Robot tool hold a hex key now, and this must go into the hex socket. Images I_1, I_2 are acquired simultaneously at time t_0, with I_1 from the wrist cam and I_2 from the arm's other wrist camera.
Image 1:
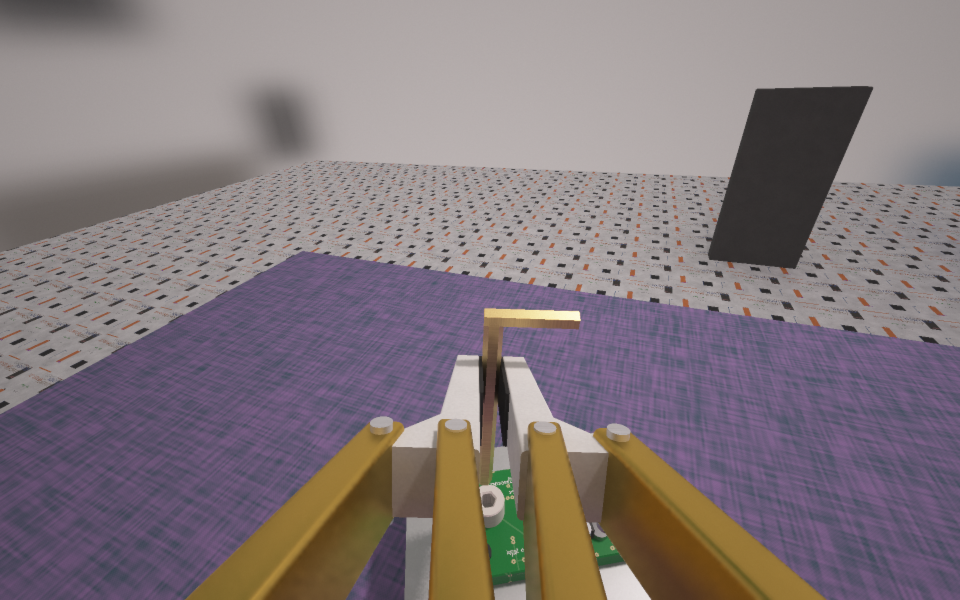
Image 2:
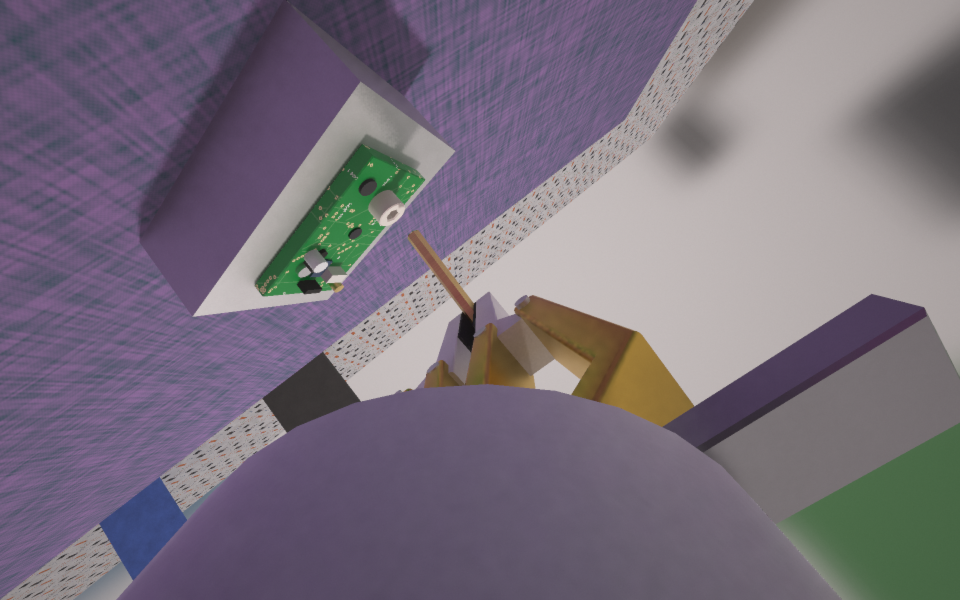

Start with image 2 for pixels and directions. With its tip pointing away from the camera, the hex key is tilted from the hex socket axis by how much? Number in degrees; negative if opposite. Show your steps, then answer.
Tip at (412, 233)
30 mm back along its center line: (454, 288)
If it were straight, that would be at (456, 285)
The difference has a component of 1.5 px further from the camera
At about 0.52 px/mm, that's 1.5 / 0.52 = 2.9 mm
Its rear end leans asin(2.9 / 30) = 6° that way, so its tip points nearer to the camera
Final answer: -6
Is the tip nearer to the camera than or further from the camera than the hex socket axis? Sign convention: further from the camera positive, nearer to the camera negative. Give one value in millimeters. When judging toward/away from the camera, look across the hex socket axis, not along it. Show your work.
Image 2: tip at (412, 233), hex socket at (393, 215)
Image 1: tip at (484, 479), hex socket at (487, 499)
Let g be the gap along the axis, d the offset away from image 2's camera, and s the offset to the right in image 2
s ≈ 1.1 mm
In image 2 it looks 10.8 mm out along the axis: 0.9 g + 0.44 d = 10.8
In image 1 it looks 6.9 mm out along the axis: 0.51 g + 0.83 d + 0.2 s = 6.9
Solving: g = 11.5 mm, d = 1.0 mm
Final answer: 1.0
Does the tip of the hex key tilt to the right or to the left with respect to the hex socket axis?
right
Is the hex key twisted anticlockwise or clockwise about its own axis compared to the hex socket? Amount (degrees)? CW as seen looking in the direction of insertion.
clockwise, 8°
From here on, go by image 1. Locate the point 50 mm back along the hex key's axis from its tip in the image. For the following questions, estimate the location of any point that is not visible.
(490, 377)
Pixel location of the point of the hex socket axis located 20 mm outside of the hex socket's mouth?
(485, 468)
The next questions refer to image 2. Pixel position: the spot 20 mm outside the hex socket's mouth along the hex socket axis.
(421, 248)
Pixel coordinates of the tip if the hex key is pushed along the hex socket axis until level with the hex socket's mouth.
(395, 214)
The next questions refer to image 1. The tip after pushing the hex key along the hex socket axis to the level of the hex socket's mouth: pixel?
(485, 497)
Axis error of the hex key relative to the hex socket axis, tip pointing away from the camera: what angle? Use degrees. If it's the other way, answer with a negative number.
-4
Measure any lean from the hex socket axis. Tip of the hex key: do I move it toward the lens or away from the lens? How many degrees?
Away from the lens, 4°
